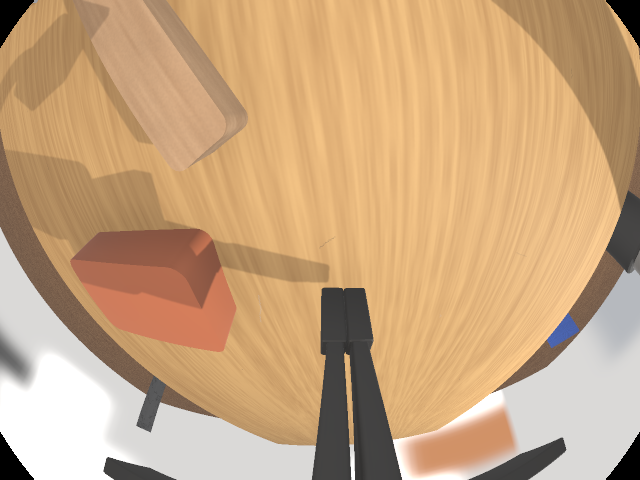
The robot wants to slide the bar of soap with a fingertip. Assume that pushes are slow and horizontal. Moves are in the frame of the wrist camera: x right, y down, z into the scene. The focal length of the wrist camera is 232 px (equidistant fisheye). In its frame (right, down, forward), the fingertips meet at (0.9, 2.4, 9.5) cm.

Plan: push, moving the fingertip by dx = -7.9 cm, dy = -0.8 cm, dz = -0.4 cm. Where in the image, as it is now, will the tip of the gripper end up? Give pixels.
(170, 273)

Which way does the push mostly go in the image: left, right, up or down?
left

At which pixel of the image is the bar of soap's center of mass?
(147, 290)

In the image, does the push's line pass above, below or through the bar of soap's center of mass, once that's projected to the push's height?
Above it

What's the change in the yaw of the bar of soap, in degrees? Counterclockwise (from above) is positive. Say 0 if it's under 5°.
8

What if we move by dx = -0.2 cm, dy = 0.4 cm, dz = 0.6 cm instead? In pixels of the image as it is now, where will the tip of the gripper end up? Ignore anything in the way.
(336, 301)

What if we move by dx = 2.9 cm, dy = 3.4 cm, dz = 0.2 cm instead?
(399, 360)
